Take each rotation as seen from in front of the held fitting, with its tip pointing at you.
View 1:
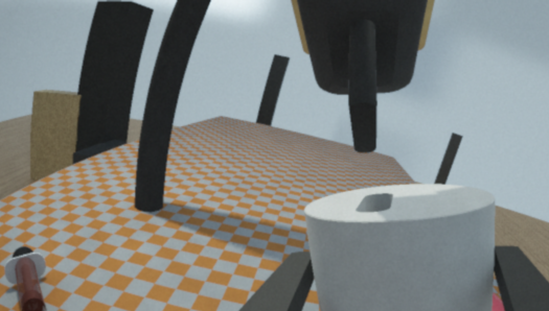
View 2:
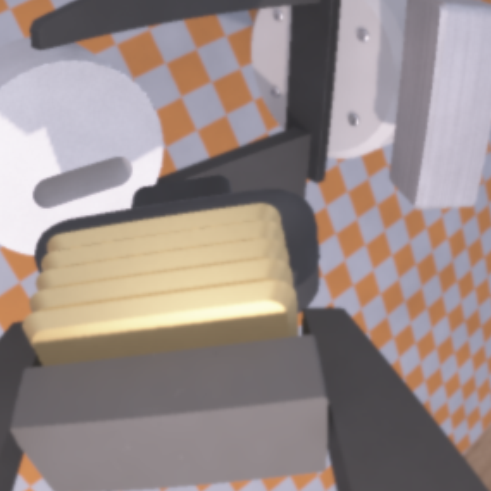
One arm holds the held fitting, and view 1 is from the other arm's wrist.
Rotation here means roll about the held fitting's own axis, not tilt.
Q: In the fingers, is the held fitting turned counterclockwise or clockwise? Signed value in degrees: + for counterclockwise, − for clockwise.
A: -7
